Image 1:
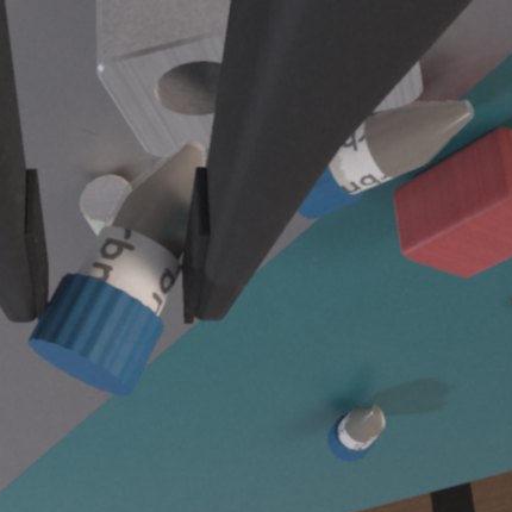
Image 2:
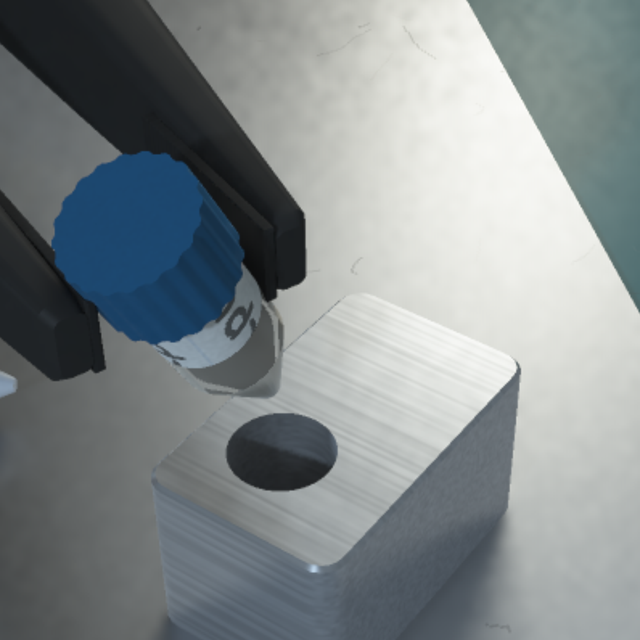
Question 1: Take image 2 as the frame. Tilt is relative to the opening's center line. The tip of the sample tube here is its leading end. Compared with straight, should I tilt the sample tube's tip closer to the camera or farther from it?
Closer to the camera.
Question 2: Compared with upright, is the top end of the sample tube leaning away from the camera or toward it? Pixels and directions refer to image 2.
toward
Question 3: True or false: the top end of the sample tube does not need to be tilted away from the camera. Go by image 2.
False
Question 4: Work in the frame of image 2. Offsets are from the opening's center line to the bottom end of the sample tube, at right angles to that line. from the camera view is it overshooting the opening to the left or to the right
to the left
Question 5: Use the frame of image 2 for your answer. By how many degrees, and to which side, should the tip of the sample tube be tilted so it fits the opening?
20° to the left
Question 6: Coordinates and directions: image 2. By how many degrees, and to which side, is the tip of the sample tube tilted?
20° to the right
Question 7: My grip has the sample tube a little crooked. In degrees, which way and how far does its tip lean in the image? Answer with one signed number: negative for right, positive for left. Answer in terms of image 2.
-20°
